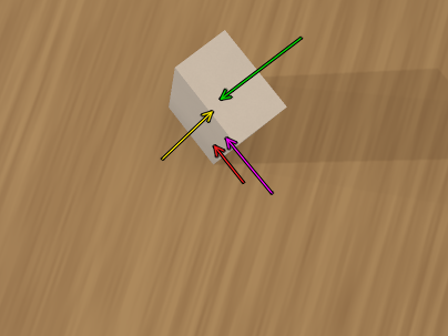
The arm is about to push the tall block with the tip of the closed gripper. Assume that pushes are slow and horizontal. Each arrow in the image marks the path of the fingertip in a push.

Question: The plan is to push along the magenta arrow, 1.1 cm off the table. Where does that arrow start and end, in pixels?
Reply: From (271, 193) to (226, 138)

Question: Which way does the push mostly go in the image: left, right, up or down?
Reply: up

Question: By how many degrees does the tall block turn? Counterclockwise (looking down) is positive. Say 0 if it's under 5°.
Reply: 0
